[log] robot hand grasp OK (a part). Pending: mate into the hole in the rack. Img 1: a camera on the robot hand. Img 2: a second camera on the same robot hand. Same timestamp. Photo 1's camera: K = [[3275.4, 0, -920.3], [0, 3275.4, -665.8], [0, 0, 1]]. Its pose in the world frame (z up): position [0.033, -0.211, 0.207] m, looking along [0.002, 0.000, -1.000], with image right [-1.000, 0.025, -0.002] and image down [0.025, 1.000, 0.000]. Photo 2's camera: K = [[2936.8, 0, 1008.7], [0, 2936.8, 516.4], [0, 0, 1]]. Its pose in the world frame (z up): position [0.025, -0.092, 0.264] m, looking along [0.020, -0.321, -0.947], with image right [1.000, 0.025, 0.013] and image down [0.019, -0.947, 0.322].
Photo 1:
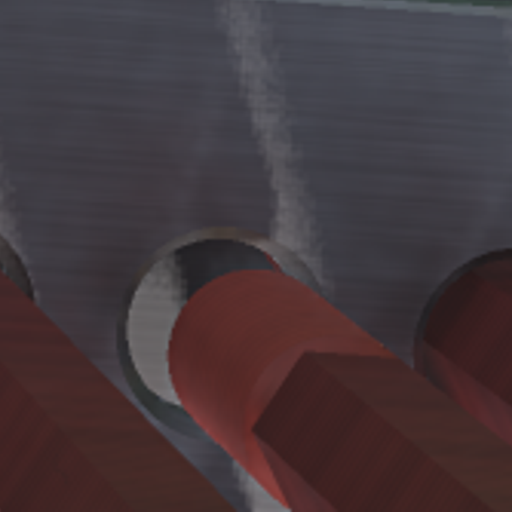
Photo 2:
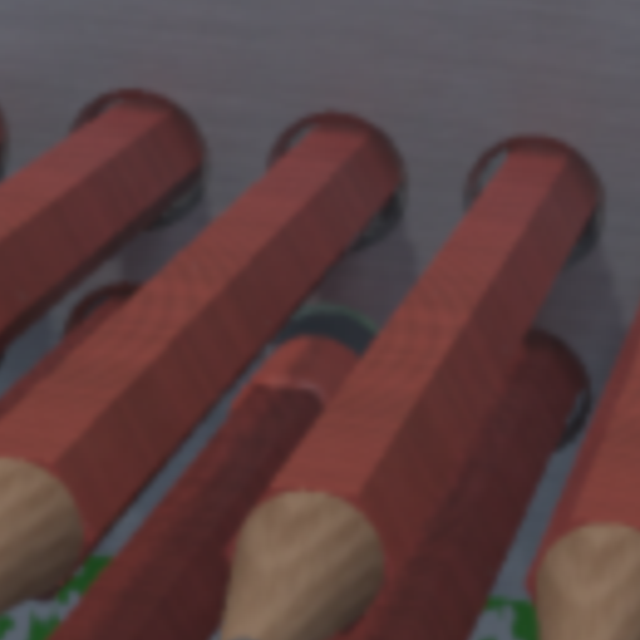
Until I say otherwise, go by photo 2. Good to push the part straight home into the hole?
Yes. It's lined up and straight, so guide it straight in.
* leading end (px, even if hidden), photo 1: (248, 350)
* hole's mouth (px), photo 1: (224, 334)
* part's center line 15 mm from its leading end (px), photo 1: (362, 450)
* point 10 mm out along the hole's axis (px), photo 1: (295, 397)
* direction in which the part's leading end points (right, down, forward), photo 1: [0.00, 0.00, 1.00]
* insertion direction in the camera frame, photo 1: [0.00, 0.00, 1.00]
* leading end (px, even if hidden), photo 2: (318, 387)
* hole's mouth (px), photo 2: (328, 371)
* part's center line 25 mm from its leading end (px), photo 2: (246, 486)
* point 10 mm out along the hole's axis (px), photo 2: (301, 407)
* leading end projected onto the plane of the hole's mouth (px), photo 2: (328, 375)
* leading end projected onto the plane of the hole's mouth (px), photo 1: (224, 329)
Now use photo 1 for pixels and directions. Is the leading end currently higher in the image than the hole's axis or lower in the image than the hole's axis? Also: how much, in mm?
0.3 mm higher
